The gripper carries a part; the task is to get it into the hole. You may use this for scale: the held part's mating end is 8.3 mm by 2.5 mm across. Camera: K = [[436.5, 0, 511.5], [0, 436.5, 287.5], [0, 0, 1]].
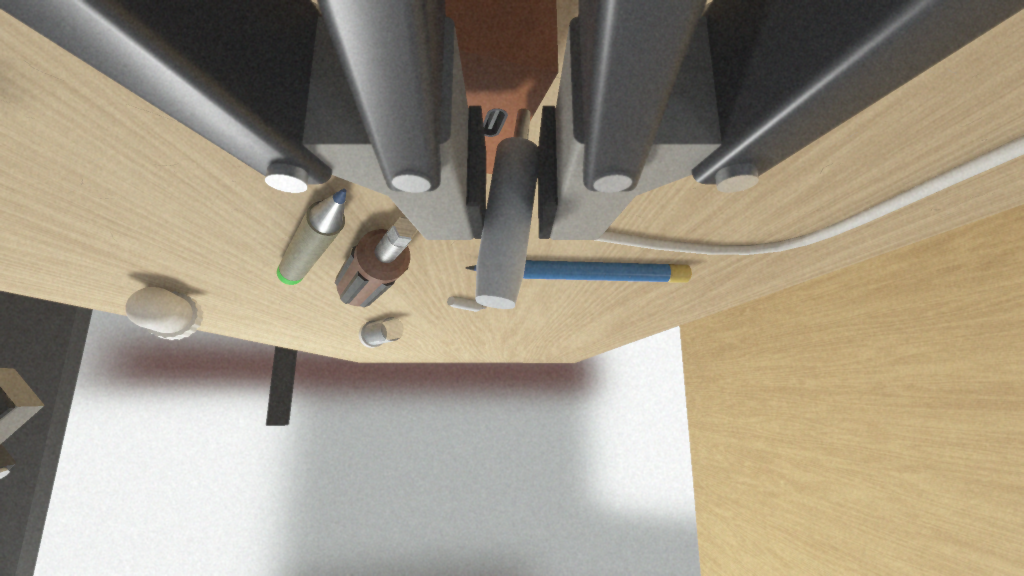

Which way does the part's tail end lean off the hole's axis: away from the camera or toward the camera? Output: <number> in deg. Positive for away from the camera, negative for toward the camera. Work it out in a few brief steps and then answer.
Tip at [523, 121]
30 mm back along its center line: [501, 265]
If it were straight, that would be at [524, 268]
The difference has a component of 1.9 px toward the camera
At about 1.53 px/mm, that's 1.9 / 1.53 = 1.2 mm
Its tail end leans asin(1.2 / 30) = 2° that way, so its tip points away from the camera
Answer: -2
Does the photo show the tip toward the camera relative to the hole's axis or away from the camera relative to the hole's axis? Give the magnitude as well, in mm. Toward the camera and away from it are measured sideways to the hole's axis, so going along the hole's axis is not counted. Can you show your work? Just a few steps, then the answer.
Tip at [523, 121], hole at [493, 123]
Gap along the axis ≈ 2.4 mm
Pushed straight in, it lands at [523, 110]
Its miss has a component of 12.8 px toward the camera
Scale that way ≈ 3.01 px/mm
Offset = 12.8 / 3.01 = 4.3 mm
Answer: 4.3 mm toward
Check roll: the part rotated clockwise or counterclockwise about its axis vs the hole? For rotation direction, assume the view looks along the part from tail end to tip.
Counterclockwise
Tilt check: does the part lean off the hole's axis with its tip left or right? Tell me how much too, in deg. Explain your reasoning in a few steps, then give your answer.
Tip at [523, 121]
30 mm back along its center line: [501, 265]
If it were straight, that would be at [524, 268]
The difference has a component of 23.4 px left
At about 5.57 px/mm, that's 23.4 / 5.57 = 4.2 mm
Its tail end leans asin(4.2 / 30) = 8° that way, so its tip points right
Answer: 8° right
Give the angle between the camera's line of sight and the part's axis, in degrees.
54
